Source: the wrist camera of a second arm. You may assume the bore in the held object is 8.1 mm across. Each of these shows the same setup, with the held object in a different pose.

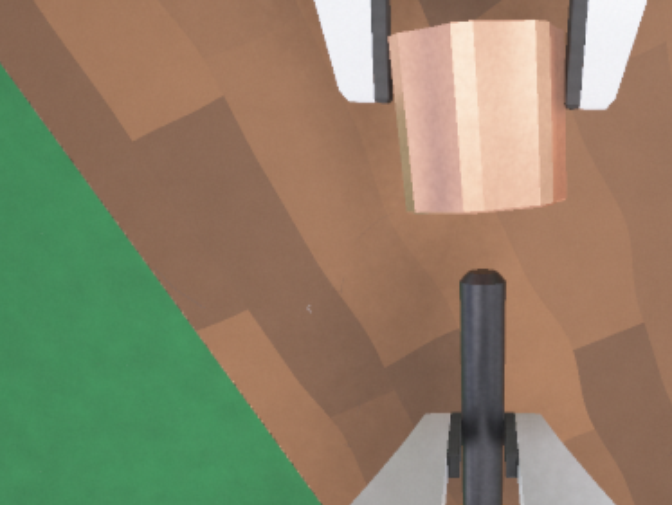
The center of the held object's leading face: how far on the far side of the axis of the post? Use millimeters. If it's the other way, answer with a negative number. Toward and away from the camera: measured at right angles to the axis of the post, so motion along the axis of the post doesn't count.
-7.9
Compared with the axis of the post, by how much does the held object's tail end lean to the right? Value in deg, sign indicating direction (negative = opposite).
-4
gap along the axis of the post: 11.1 mm

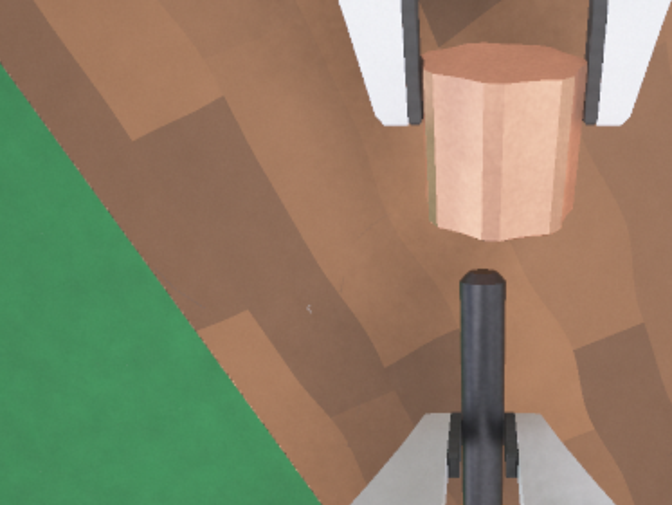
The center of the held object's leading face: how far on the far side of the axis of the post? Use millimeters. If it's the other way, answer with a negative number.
2.9
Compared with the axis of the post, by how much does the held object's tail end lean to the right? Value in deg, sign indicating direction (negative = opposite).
1
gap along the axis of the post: 9.5 mm
